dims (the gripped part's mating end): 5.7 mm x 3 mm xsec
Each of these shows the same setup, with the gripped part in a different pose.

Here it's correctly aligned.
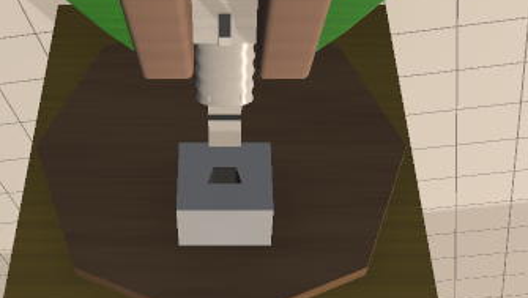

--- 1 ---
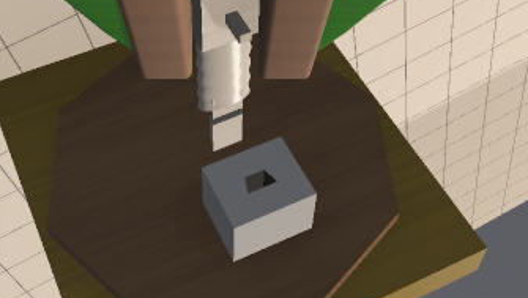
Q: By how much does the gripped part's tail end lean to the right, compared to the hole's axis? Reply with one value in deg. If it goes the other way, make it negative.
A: 0
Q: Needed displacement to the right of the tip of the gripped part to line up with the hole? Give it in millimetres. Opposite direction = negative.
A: 7

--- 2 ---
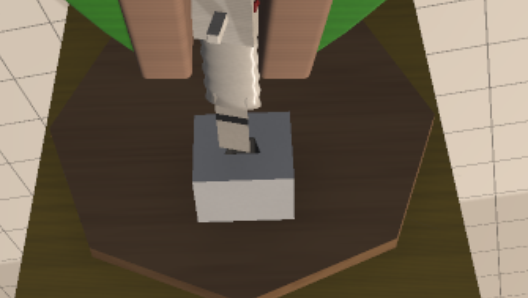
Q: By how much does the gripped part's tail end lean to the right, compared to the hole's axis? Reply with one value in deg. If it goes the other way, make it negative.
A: 0
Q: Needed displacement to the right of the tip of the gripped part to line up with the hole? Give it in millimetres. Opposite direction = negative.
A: 1

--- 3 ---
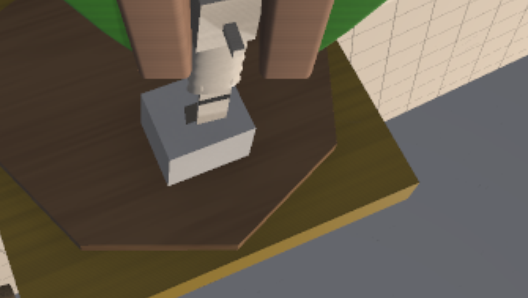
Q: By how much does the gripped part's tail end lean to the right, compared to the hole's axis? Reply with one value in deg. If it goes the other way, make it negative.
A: 0
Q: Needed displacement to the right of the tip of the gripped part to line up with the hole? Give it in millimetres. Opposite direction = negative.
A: -2

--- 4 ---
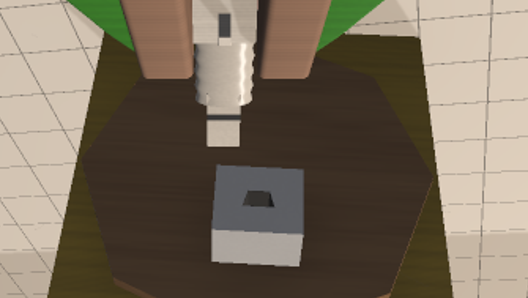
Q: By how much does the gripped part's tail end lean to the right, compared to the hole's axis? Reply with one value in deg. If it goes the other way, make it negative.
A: 0
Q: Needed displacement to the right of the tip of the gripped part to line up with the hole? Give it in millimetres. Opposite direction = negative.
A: 7

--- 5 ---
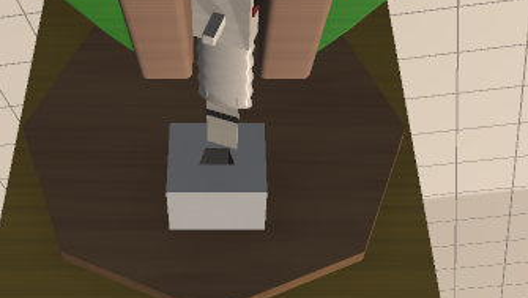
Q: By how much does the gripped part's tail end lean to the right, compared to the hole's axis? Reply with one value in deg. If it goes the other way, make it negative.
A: 0
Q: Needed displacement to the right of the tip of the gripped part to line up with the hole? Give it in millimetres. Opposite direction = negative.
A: -1

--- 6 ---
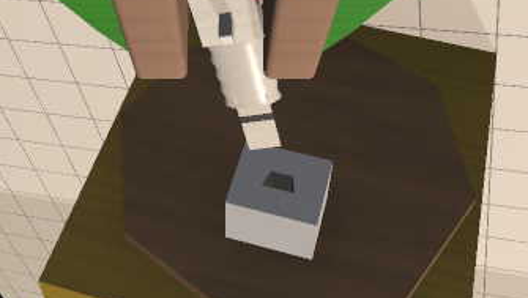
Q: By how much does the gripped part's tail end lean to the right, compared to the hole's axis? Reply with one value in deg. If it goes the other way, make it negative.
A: -12
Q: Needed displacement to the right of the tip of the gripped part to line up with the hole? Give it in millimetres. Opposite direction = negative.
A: 3

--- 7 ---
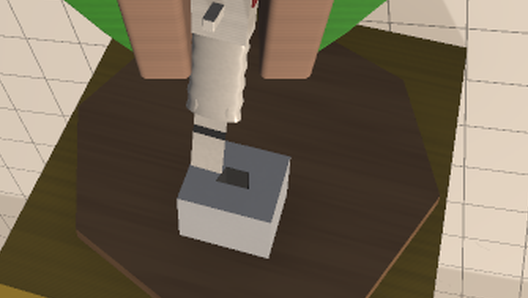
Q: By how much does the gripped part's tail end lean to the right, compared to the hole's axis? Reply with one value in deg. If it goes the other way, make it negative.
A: 4
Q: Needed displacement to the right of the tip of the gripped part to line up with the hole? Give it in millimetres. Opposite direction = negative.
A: 5
